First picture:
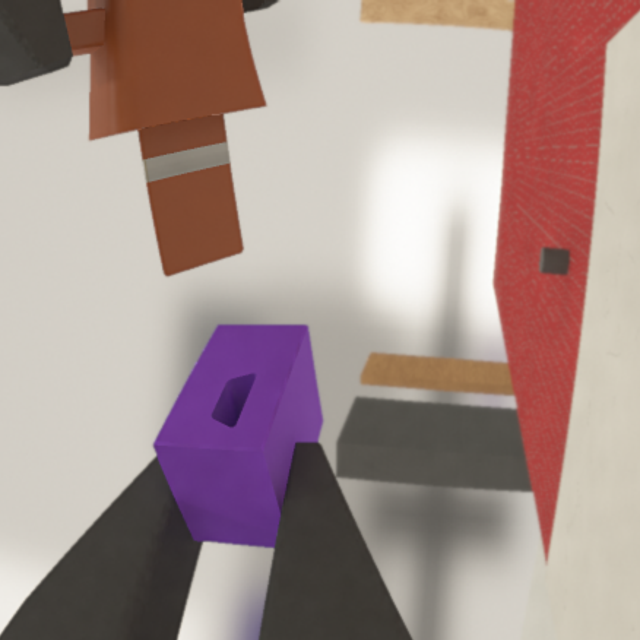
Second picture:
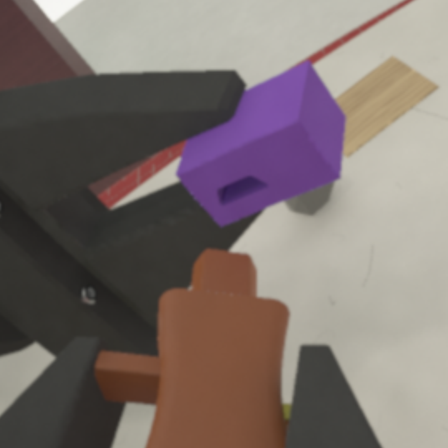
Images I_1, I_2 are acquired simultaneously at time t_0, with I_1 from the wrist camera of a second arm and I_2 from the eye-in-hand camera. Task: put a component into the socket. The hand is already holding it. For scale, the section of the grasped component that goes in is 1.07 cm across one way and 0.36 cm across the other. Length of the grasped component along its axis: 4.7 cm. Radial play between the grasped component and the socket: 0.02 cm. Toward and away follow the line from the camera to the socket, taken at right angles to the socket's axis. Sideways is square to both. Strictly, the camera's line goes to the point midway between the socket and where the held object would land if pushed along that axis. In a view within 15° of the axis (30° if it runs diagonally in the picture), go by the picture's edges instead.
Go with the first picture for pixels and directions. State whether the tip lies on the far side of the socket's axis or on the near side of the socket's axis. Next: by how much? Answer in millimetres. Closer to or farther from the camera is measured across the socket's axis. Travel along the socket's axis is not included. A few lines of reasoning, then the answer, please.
The first picture: tip at (200, 262), socket at (232, 398)
The second picture: tip at (226, 259), socket at (239, 189)
Let g be the gap along the axis, d the offset away from the first picture's camera, and s the offset to the right in the first picture
s ≈ 0.0 mm
In the first picture it looks 16.4 mm out along the axis: 0.79 g + 0.61 d = 16.4
In the second picture it looks 11.8 mm out along the axis: 0.68 g - 0.7 d + 0.23 s = 11.8
Solving: g = 19.3 mm, d = 1.9 mm
Answer: far side, 1.9 mm

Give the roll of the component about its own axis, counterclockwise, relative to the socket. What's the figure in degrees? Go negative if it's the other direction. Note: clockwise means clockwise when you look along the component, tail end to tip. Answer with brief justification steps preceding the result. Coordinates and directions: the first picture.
Across its tip, its midline runs from (162, 275) to (236, 251)
Matched to the socket, that would run from (182, 275) to (215, 251)
So it's rolled about 41° clockwise
Answer: -41

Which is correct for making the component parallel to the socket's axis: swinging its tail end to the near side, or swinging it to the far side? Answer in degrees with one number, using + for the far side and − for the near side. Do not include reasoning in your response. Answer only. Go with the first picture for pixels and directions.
-12

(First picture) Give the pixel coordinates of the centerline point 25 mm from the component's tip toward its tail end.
(168, 51)

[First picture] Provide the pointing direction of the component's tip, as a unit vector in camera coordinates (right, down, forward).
[0.07, 0.91, 0.40]

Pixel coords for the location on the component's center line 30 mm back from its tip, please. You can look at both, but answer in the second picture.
(219, 395)

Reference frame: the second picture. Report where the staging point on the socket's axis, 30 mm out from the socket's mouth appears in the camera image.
(211, 315)

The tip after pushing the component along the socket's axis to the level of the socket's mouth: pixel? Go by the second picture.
(243, 183)

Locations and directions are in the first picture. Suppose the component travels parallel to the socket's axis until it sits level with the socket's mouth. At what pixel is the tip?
(230, 390)

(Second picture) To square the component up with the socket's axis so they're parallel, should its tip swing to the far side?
no

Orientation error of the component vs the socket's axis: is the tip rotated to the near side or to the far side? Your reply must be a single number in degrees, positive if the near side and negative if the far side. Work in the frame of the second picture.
-12
